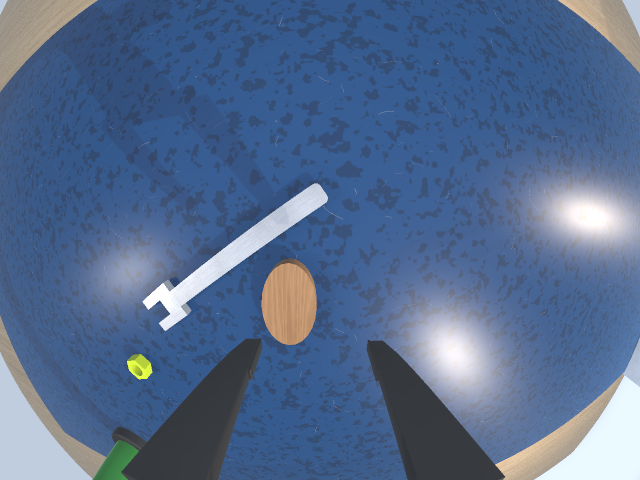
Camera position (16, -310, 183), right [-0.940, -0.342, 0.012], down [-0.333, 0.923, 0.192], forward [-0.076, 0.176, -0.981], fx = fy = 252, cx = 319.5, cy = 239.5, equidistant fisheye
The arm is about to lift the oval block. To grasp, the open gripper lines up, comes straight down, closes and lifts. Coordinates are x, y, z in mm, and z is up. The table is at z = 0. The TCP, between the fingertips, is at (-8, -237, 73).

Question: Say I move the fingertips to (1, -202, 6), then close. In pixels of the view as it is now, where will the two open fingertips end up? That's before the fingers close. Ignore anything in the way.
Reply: (256, 326) and (324, 328)

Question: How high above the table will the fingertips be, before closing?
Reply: 6 mm

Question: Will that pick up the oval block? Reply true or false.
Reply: true
